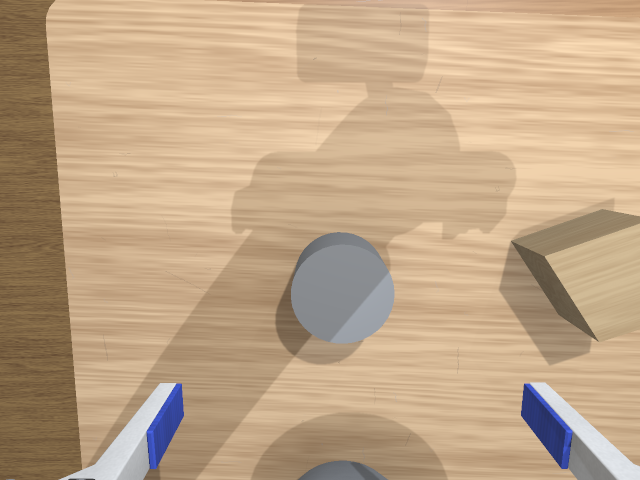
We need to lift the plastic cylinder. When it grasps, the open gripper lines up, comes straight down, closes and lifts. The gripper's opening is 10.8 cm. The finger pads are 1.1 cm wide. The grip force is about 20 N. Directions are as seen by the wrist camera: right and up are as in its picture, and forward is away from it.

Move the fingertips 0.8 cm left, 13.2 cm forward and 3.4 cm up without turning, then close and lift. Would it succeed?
Yes

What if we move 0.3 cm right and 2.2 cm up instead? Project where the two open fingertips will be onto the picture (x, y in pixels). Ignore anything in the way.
(193, 331) and (532, 331)

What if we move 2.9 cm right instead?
(275, 399) and (613, 399)

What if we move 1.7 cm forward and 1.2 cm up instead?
(198, 347) and (498, 346)

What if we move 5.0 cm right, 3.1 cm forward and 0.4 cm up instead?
(335, 360) and (611, 360)

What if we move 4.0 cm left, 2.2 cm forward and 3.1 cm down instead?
(95, 461) and (386, 461)

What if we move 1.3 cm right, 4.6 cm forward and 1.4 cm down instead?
(248, 392) and (502, 392)

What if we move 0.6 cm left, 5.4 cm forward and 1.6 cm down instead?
(207, 391) and (450, 390)

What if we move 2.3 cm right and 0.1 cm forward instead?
(255, 398) and (591, 397)
